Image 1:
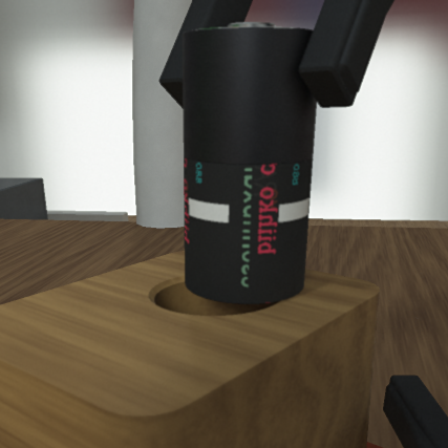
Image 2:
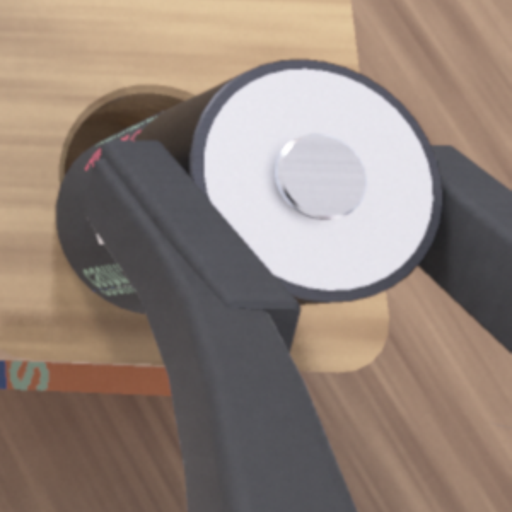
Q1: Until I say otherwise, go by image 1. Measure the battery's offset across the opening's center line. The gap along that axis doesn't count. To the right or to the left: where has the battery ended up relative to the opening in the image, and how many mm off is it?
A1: To the right, 5.9 mm
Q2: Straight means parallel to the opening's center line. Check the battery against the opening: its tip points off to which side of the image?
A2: Left
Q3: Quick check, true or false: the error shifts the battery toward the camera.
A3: False
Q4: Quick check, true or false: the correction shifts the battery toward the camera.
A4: True
